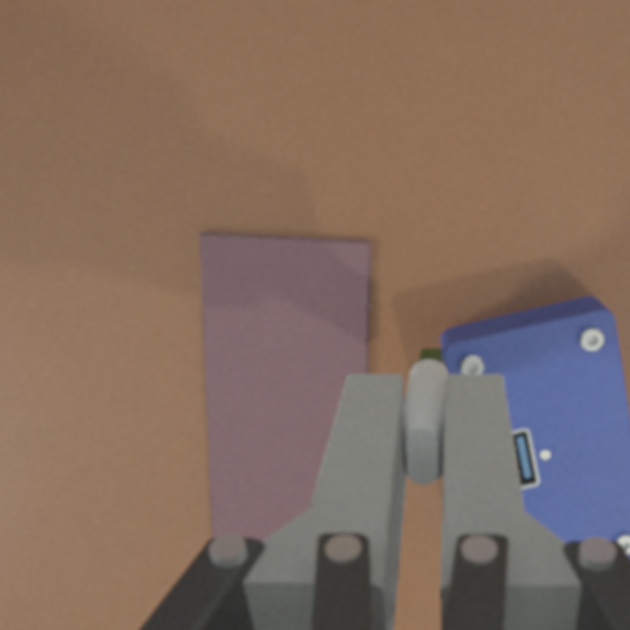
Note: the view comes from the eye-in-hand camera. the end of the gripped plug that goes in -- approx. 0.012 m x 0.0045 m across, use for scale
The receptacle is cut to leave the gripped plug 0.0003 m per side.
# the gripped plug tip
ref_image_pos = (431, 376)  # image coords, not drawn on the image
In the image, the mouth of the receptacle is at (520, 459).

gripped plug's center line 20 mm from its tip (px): (427, 410)
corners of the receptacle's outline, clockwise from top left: (503, 435), (526, 430), (537, 483), (514, 488)
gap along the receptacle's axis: 3 mm
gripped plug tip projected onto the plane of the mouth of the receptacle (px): (431, 373)
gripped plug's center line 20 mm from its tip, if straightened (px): (434, 407)
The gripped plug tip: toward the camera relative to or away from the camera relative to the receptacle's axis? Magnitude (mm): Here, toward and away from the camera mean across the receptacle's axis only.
toward, 23 mm
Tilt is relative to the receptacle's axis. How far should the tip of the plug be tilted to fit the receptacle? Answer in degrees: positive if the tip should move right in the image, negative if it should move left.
-4°
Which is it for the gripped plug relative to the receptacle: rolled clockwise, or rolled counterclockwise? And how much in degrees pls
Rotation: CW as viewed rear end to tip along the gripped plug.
clockwise, 12°
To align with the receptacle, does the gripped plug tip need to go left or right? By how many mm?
right, 14 mm
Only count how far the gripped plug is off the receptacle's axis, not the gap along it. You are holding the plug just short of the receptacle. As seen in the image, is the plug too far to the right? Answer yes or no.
No
